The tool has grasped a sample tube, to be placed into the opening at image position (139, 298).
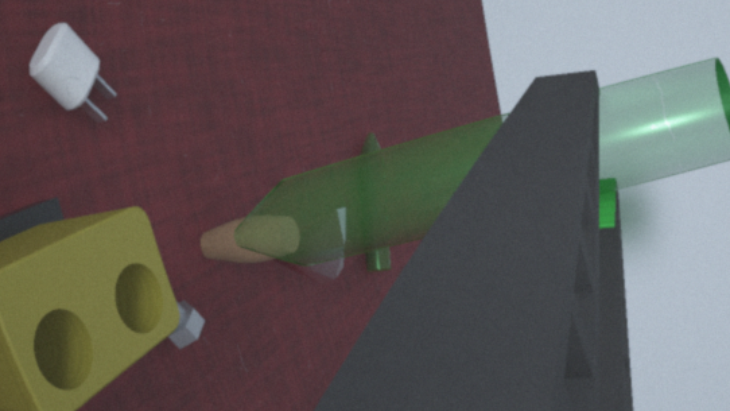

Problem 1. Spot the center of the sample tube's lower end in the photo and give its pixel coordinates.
[240, 237]

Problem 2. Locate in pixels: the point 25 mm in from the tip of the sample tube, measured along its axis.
[321, 215]

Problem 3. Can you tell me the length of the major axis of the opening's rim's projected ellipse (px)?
71

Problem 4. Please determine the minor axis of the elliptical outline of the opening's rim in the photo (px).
47

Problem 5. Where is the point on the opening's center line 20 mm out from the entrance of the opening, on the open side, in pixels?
[183, 295]

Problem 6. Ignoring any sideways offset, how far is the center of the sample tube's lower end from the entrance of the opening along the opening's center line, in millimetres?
54.4 mm

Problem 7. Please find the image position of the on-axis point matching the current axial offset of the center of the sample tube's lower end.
[275, 288]

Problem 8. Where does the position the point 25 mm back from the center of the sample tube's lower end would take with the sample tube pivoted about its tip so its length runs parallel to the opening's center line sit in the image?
[325, 225]

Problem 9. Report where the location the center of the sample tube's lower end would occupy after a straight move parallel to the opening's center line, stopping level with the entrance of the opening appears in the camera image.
[105, 254]

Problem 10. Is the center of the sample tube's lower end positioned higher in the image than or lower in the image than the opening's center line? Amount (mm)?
13.4 mm higher

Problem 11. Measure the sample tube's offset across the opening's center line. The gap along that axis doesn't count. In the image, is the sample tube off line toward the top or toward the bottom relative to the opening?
Toward the top

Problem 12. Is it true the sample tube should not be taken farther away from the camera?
No

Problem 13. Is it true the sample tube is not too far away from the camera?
Yes

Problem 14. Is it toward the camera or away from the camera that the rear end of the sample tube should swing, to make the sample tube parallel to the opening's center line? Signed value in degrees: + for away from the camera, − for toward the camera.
3
